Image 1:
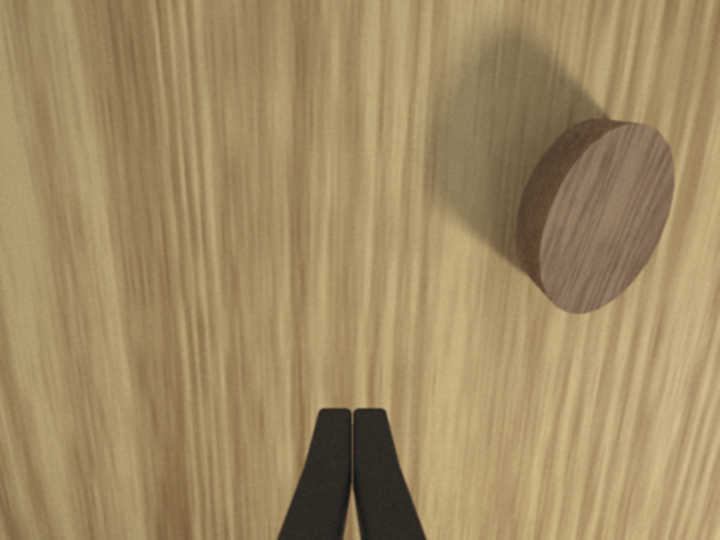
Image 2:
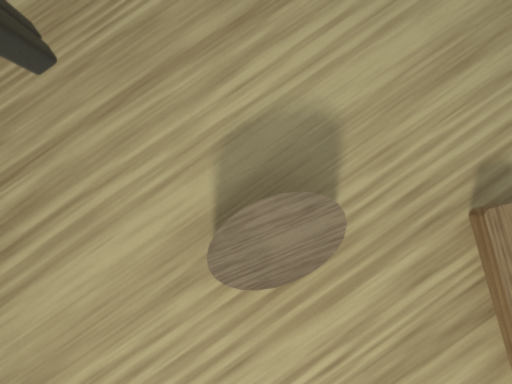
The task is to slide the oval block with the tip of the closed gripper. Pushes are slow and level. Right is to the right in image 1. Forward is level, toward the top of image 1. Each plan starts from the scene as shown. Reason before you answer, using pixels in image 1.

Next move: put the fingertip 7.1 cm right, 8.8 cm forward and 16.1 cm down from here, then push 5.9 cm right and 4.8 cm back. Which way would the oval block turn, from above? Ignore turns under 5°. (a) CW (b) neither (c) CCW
Center of mass: [587, 214]
Path: [489, 96] to [589, 187]
Looking along the push, its line passes 1.3 cm left of the center of mass.
Pushing on the left turns it clockwise.
Answer: a

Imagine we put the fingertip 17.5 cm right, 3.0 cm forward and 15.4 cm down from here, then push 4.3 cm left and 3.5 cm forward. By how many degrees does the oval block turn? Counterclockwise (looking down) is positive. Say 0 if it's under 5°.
Center of mass: [587, 214]
Path: [675, 207] to [605, 141]
Looking along the push, its line passes 3.4 cm right of the center of mass.
Pushing on the right turns it counterclockwise.
Answer: 36

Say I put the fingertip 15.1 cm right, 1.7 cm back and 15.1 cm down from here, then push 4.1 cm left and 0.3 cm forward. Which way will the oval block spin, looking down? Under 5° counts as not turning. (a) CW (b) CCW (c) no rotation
Center of mass: [587, 214]
Path: [620, 291] to [549, 286]
Looking along the push, its line passes 4.4 cm left of the center of mass.
Pushing on the left turns it clockwise.
Answer: a
